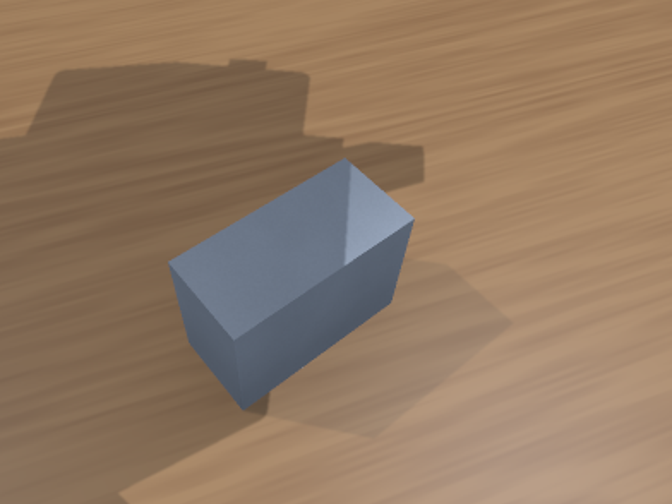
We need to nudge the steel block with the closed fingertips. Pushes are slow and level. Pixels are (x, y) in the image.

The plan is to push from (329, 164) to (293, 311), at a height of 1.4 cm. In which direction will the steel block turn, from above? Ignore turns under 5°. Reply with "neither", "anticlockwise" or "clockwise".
clockwise
